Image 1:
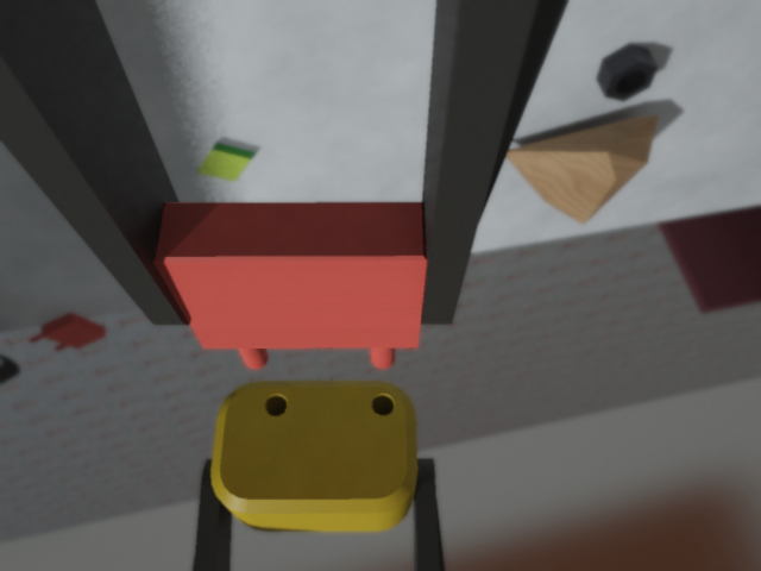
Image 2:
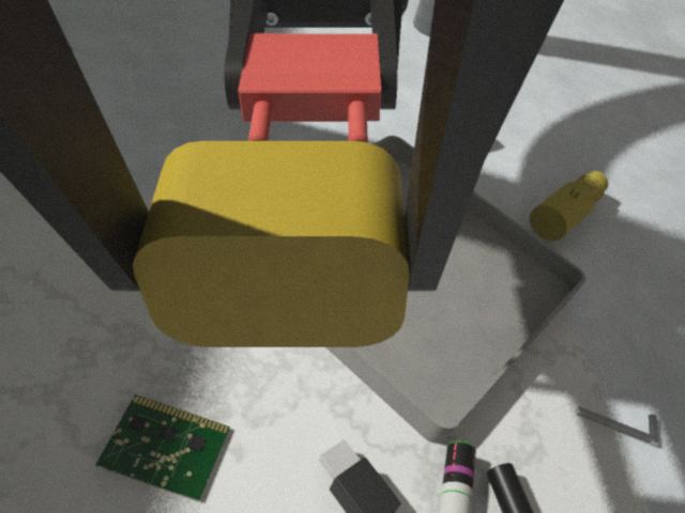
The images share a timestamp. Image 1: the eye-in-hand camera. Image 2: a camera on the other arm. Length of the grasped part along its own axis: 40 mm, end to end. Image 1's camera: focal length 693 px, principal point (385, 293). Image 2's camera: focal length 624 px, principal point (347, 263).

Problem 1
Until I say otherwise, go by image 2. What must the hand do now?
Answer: It's lined up and straight, so slide it straight in.
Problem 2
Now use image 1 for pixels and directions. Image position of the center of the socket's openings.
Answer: (329, 405)
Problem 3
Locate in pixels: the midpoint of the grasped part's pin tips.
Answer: (320, 358)
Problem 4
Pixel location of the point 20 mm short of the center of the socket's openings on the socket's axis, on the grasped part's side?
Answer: (321, 368)
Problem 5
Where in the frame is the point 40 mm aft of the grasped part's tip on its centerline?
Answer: (291, 230)
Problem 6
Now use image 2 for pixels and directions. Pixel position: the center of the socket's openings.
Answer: (302, 223)
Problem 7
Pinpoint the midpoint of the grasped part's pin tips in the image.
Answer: (308, 144)
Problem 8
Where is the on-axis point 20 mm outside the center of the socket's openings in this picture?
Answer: (307, 156)
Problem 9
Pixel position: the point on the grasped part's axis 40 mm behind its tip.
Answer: (314, 48)
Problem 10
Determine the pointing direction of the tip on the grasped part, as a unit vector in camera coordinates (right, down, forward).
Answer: [0.00, 0.74, -0.67]
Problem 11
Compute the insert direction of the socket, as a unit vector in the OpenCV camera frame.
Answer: [0.00, 0.74, -0.67]
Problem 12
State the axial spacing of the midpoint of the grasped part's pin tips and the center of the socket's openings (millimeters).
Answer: 24.1 mm
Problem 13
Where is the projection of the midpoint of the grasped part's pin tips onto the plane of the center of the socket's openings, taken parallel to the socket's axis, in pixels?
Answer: (302, 224)
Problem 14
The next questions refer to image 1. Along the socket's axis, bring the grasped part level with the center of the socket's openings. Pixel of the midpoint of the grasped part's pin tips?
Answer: (329, 404)
